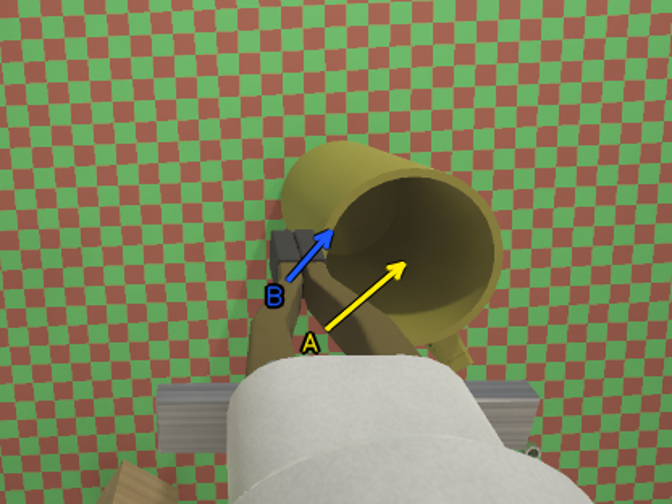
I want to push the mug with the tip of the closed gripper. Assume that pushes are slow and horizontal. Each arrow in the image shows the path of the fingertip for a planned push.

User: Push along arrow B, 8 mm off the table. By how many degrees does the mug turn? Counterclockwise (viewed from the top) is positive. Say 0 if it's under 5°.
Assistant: 0
